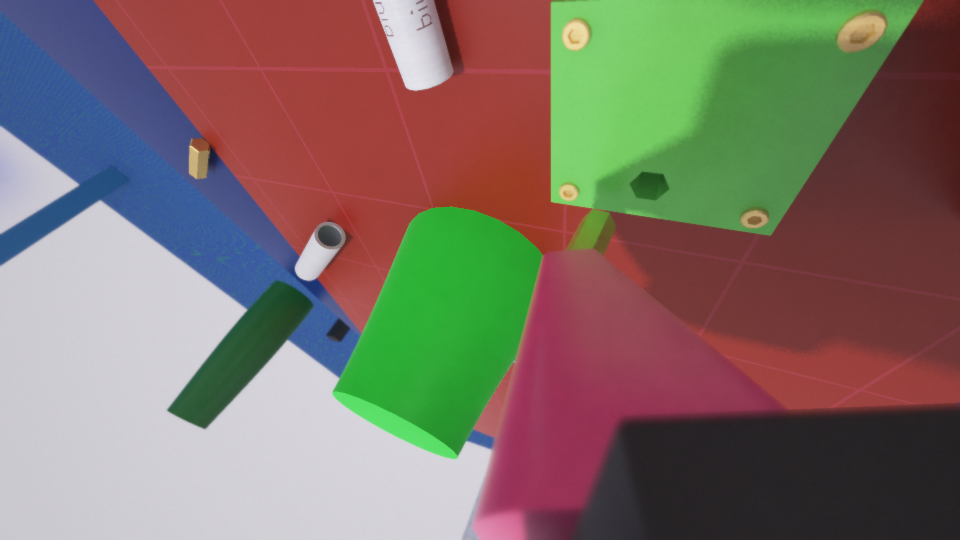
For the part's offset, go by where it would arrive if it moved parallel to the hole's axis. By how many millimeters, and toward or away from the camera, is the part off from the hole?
8 mm away from the camera.

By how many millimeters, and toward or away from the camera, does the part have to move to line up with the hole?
8 mm toward the camera.

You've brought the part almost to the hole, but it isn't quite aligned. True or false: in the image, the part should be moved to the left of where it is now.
False

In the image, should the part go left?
No

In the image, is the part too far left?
Yes

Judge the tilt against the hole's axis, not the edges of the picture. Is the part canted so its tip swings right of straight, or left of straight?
Right

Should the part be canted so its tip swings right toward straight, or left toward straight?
Left

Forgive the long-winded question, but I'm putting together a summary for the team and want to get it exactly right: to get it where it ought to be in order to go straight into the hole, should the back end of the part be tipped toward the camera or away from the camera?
Away
